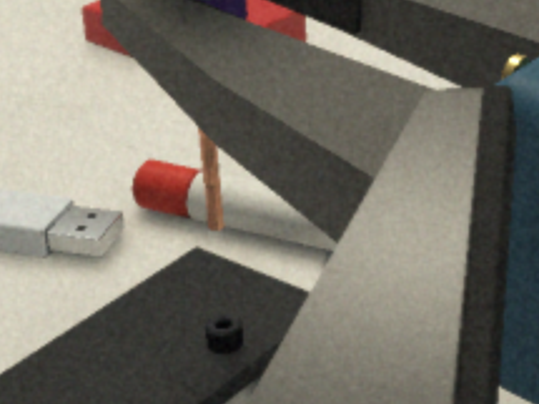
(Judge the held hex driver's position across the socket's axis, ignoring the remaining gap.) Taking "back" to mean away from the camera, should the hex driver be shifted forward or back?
forward
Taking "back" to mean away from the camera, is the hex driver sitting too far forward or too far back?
too far back
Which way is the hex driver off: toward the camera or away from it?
Away from the camera, 2.2 mm.
